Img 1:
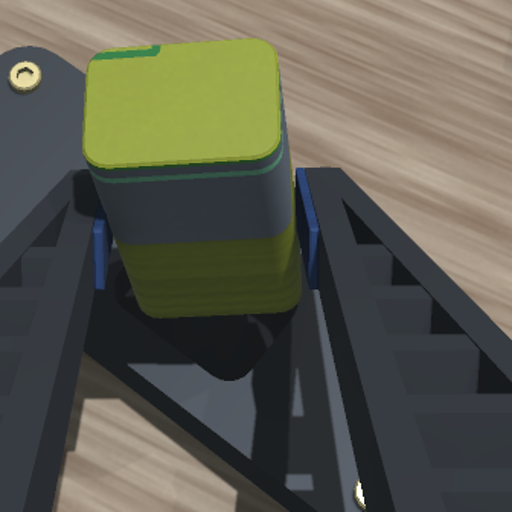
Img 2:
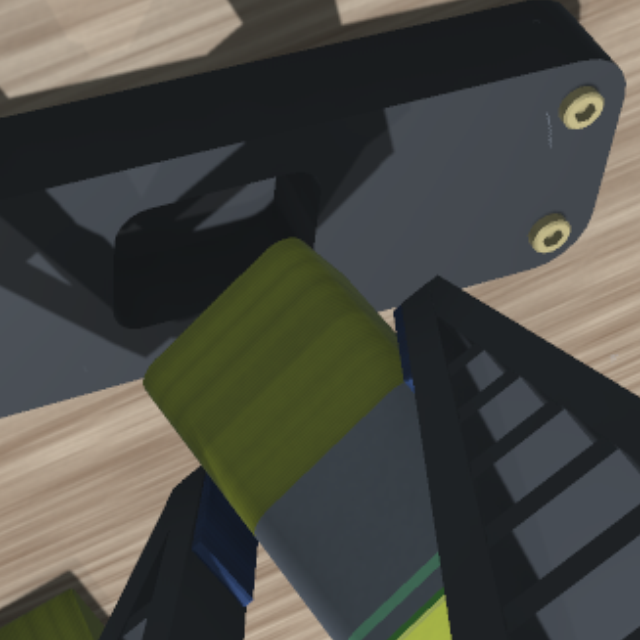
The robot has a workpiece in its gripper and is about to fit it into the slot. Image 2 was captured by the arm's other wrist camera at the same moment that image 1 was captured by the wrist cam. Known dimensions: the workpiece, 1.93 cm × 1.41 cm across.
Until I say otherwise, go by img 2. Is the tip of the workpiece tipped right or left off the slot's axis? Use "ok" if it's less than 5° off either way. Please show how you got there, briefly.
Tip at (246, 331)
20 mm back along its center line: (371, 484)
If it were straight, that would be at (342, 495)
The difference has a component of 30.4 px right
At about 11.96 px/mm, that's 30.4 / 11.96 = 2.5 mm
Its back end leans asin(2.5 / 20) = 7° that way, so its tip points left
Answer: left

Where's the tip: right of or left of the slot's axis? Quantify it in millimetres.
left, 1.4 mm

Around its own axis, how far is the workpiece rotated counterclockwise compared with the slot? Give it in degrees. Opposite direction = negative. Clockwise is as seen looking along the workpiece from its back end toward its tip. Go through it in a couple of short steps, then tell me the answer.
Across its tip, its midline runs from (171, 404) to (322, 256)
Matched to the slot, that would run from (153, 369) to (334, 295)
So it's rolled about 38° counterclockwise
Answer: 38

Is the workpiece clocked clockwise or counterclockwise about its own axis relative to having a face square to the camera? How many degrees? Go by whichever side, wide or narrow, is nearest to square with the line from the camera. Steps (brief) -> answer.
Across its tip, its midline runs from (171, 404) to (322, 256)
Square to the camera, that would run from (163, 398) to (328, 263)
So it's rolled about 9° counterclockwise
Answer: counterclockwise, 9°

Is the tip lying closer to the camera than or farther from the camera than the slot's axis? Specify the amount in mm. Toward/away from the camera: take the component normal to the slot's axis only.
farther, 1.2 mm

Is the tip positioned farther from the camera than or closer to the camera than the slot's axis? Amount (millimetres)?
farther, 1.2 mm

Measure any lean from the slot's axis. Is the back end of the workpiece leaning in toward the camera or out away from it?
away
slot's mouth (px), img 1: (205, 294)
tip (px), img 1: (219, 261)
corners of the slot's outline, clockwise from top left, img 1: (178, 202), (309, 295), (234, 392), (101, 292)
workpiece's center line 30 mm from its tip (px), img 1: (187, 127)
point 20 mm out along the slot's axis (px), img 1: (204, 231)
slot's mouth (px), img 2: (217, 251)
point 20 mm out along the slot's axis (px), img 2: (308, 404)
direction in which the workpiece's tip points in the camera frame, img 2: [-0.53, -0.63, 0.57]
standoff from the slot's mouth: 8.7 mm
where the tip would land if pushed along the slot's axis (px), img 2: (208, 267)
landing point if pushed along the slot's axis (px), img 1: (218, 287)

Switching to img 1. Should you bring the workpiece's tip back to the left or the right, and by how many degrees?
The left, 6°

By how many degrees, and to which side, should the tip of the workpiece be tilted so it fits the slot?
6° to the left
